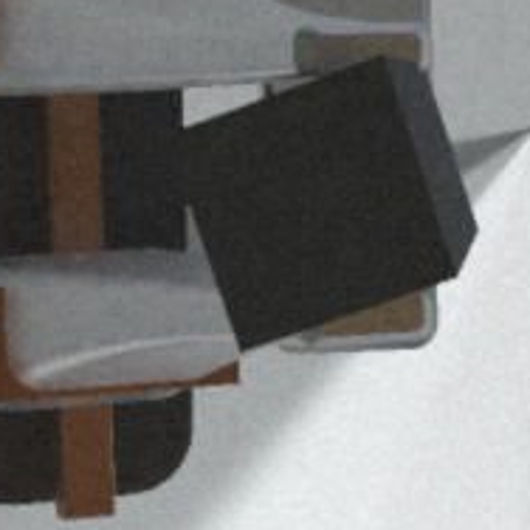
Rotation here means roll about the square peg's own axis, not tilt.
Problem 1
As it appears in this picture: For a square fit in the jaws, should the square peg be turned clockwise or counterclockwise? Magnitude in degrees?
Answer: Clockwise, 18 deg
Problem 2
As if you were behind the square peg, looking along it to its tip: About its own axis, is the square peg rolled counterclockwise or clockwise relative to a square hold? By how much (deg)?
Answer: Clockwise, 18 deg
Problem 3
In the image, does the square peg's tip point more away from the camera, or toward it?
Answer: Toward
